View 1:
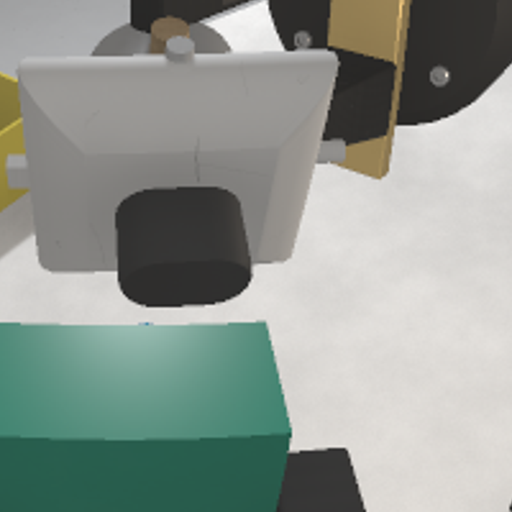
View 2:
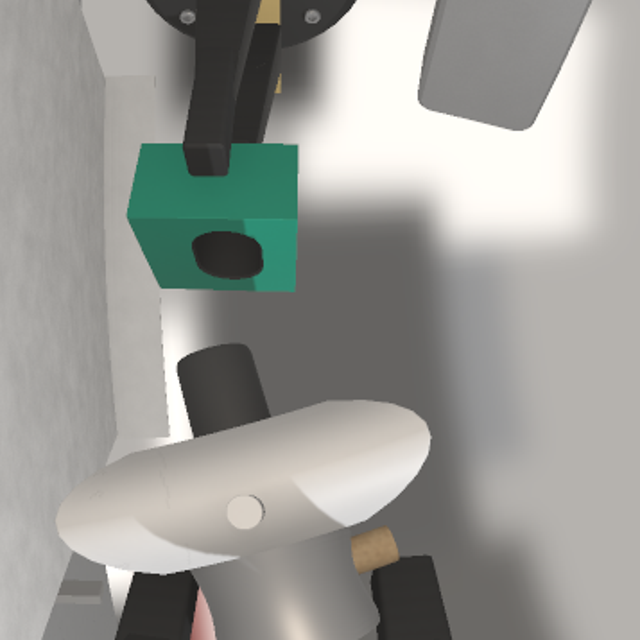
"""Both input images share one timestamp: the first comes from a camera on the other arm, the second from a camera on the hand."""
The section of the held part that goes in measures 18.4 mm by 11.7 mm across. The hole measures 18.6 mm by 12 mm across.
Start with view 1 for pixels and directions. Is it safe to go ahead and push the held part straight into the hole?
Not yet. Tilt the held part's back end 18.1 deg to the far side, pivoting on its tip. Shift the held part 7.6 mm left. Then slide it straight in.

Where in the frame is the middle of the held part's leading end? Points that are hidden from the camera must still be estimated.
[186, 284]

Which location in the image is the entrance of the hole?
[131, 406]

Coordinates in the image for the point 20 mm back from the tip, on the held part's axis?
[174, 177]

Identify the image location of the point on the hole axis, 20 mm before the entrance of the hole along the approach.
[130, 298]

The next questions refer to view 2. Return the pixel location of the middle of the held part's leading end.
[215, 362]

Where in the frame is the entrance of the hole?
[228, 257]

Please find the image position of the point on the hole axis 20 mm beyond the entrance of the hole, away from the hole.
[220, 360]

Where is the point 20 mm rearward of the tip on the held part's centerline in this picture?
[250, 484]

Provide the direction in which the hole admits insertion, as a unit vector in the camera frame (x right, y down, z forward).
[0.02, -0.85, 0.53]

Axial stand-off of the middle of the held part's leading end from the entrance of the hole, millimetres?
22.6 mm

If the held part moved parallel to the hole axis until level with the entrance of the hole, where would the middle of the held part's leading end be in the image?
[225, 237]

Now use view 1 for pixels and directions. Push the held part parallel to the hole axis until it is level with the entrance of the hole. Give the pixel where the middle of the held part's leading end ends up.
[199, 404]

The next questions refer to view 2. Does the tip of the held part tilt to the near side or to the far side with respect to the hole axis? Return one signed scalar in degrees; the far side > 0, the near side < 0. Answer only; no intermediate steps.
-0.1

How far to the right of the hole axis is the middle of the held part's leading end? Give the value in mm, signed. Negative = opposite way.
-0.9

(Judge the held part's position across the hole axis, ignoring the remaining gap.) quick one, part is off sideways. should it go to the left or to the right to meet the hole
to the right
